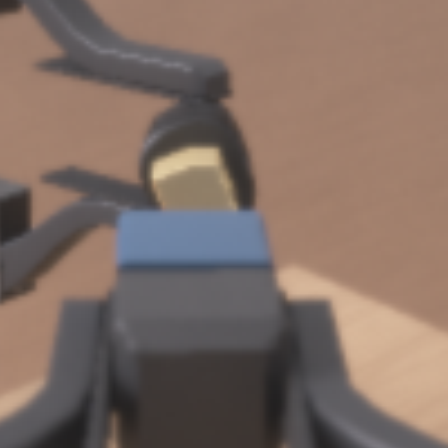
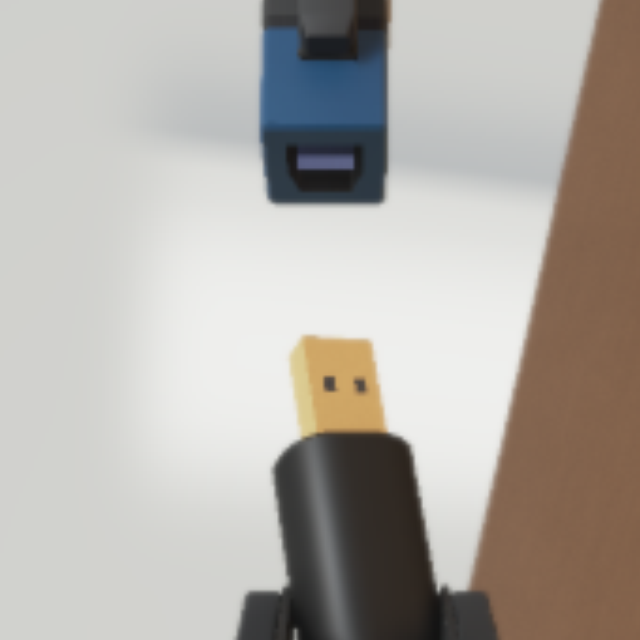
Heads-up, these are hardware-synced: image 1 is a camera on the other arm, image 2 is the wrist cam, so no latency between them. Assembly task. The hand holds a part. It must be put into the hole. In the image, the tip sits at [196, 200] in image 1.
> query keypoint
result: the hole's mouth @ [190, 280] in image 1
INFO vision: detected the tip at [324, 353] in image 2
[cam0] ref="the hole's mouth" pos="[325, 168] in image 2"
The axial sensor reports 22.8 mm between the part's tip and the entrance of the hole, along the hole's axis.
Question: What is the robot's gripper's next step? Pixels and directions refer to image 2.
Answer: Tilt the part's rear end 8.5° to the left and 2.4° nearer to the camera, pivoting on its tip. Twist it 22.0° anticlockwise, as seen from its rear end. Shift the part 0.001 m nearer to the camera. Then slide it straight in.
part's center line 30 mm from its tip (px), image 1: [198, 158]
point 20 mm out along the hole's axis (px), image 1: [185, 209]
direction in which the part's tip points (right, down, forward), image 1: [-0.02, 0.29, -0.96]
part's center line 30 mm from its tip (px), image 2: [367, 617]
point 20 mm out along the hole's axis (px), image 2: [324, 324]
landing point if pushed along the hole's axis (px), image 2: [325, 176]
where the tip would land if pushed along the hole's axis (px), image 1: [204, 280]
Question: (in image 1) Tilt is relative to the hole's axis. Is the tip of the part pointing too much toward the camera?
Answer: Yes
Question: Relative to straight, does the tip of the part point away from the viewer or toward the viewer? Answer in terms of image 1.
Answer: toward
